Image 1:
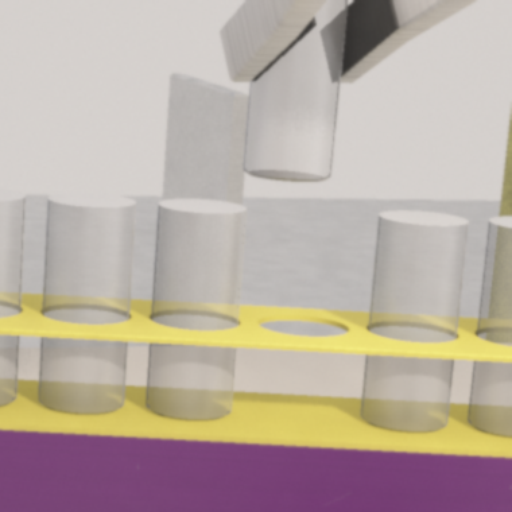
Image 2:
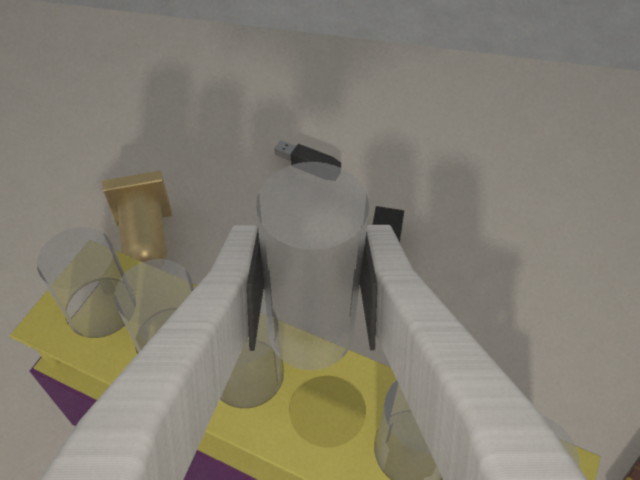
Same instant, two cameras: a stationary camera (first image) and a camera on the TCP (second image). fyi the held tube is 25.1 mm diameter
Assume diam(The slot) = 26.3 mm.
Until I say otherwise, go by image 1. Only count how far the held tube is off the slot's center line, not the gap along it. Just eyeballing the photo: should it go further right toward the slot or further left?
It should go further right.

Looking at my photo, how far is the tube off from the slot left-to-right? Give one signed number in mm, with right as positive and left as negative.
-8.2 mm

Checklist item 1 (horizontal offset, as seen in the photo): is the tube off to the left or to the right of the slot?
Left

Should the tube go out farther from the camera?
No

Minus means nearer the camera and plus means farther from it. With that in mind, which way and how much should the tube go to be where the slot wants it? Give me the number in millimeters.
-2.7 mm

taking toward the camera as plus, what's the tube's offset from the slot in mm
-2.7 mm
